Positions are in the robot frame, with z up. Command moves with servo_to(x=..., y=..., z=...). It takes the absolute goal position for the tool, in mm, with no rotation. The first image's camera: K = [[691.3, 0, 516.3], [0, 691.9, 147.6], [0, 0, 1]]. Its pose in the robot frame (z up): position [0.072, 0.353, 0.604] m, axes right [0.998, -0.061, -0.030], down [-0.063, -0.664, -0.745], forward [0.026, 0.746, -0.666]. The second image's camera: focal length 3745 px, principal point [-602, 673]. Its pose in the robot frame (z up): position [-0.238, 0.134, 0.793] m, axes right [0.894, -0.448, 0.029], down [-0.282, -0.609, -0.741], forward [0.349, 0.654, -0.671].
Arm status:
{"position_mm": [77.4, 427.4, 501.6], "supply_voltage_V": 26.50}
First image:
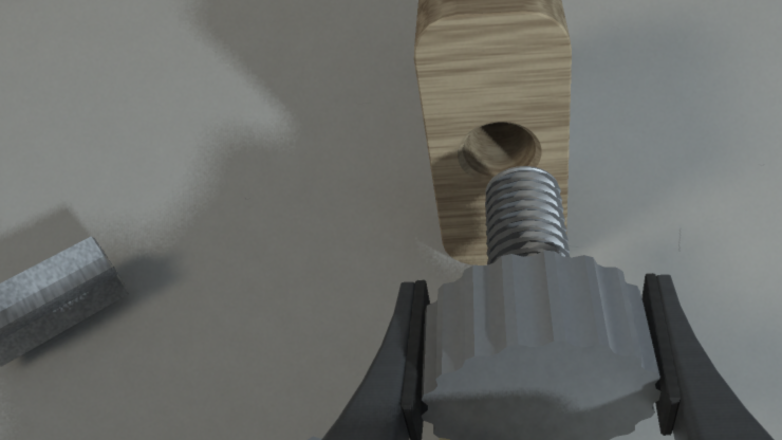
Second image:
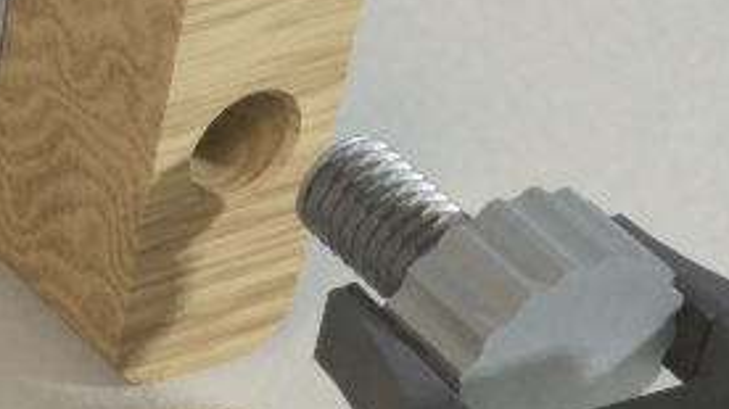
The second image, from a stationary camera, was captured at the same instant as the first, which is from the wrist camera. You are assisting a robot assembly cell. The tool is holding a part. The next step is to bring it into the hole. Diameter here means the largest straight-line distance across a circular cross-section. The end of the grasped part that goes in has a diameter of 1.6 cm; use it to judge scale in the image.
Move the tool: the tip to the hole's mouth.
servo_to(x=73.2, y=442.7, z=498.4)
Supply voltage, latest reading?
26.50 V
